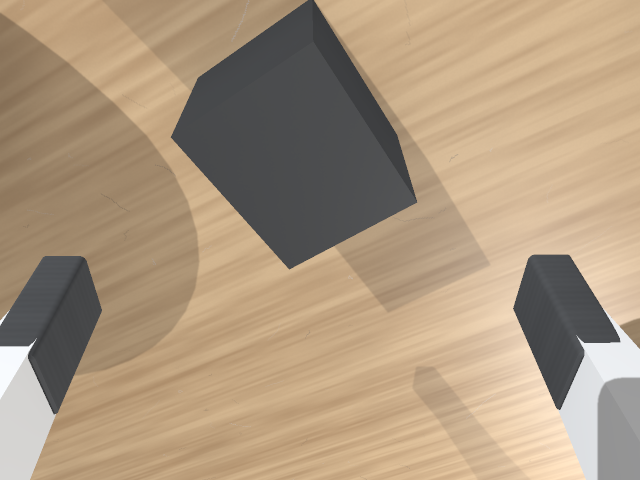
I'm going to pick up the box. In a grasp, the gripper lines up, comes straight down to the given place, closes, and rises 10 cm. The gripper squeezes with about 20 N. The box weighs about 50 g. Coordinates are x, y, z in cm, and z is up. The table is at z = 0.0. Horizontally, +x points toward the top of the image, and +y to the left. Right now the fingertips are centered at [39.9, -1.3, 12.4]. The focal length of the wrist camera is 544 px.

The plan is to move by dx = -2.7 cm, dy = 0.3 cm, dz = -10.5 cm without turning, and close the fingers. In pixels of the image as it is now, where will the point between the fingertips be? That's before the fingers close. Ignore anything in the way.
[303, 164]

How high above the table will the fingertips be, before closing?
1.9 cm

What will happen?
It's held firmly, and lifts cleanly.

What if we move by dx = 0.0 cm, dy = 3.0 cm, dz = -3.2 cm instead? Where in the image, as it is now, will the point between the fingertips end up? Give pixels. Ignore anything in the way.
[198, 206]

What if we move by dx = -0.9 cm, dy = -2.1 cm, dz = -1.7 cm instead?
[391, 264]

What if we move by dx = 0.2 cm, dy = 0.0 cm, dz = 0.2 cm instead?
[309, 282]

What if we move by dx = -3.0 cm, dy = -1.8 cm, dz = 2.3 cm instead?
[392, 451]

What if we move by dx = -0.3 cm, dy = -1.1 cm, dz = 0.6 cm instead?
[358, 313]

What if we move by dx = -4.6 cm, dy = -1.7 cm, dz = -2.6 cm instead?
[365, 340]
